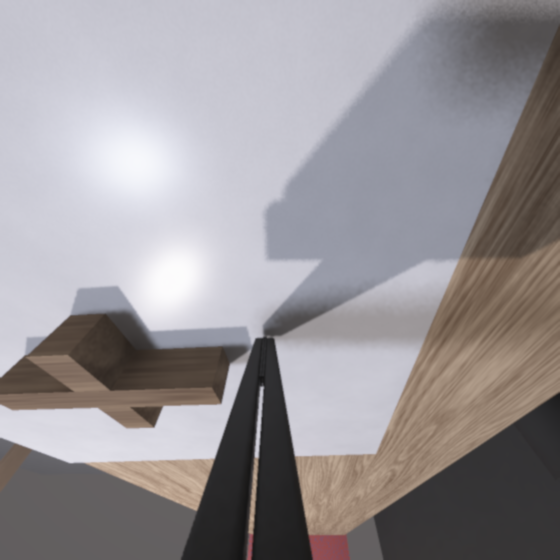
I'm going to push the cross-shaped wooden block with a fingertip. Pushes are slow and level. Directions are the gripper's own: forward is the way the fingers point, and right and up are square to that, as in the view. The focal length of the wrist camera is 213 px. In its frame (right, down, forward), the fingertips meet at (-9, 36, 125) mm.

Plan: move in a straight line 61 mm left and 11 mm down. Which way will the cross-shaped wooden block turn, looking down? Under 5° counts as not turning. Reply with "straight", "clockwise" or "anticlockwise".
straight

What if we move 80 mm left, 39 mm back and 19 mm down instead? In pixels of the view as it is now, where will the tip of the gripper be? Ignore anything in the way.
(101, 429)

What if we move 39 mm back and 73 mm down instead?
(266, 462)
